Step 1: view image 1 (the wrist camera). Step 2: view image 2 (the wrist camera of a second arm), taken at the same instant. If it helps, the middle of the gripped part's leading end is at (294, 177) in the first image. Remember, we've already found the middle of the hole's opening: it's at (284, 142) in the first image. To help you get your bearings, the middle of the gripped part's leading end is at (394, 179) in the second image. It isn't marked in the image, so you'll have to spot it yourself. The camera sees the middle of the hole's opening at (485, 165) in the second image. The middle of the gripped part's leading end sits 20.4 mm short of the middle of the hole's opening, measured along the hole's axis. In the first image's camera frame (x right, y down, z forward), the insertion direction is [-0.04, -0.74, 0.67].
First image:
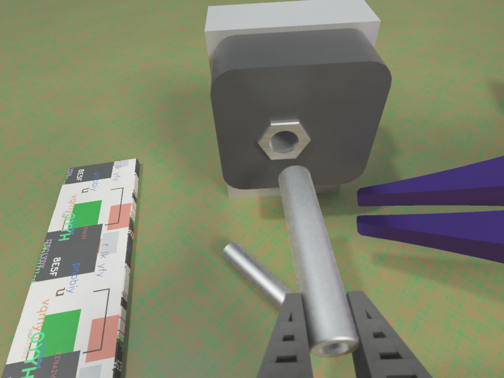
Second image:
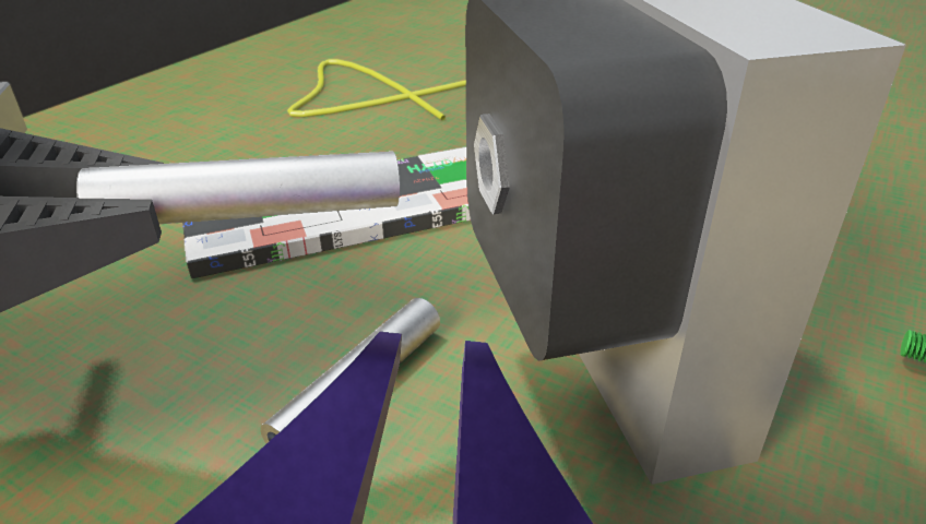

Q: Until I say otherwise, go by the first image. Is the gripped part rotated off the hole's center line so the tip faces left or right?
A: Left
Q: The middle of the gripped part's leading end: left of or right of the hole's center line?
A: Right
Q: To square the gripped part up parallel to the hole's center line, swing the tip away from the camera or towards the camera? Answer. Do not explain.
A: Towards
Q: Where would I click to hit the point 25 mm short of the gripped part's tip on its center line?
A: (306, 231)
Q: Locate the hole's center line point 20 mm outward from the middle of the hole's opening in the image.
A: (289, 177)
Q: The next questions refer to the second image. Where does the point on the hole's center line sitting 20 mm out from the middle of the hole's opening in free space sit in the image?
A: (395, 175)
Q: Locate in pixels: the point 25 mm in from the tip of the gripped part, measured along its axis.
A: (272, 186)
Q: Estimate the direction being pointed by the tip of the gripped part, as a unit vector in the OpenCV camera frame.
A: [0.96, -0.09, 0.25]
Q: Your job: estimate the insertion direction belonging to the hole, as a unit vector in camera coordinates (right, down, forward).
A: [0.97, -0.14, 0.19]
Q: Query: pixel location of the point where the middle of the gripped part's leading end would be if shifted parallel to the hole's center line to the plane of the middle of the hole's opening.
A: (487, 168)
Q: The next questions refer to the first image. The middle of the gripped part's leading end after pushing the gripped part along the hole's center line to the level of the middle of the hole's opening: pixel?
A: (287, 142)
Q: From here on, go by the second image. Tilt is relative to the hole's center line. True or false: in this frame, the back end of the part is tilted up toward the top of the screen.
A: True
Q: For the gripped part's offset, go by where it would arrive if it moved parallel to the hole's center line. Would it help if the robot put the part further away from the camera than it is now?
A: Yes
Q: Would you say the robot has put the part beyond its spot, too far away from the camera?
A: No
